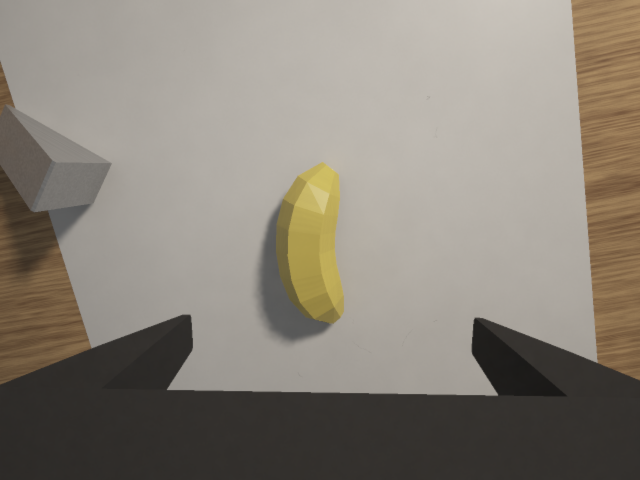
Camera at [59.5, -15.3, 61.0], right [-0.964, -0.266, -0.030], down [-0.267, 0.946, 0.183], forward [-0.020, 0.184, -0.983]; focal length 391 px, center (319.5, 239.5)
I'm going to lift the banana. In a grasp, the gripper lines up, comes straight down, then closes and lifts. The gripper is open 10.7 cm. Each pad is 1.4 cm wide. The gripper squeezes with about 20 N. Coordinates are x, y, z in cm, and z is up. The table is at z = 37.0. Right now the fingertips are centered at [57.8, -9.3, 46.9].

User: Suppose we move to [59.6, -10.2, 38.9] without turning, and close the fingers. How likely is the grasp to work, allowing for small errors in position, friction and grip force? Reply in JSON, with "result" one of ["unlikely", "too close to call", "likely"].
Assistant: {"result": "too close to call"}

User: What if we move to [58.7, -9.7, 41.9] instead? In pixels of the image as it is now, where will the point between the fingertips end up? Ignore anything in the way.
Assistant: [316, 278]

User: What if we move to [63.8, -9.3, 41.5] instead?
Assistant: [219, 258]

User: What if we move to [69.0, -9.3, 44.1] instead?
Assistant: [88, 240]

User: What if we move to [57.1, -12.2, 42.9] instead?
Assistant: [362, 244]
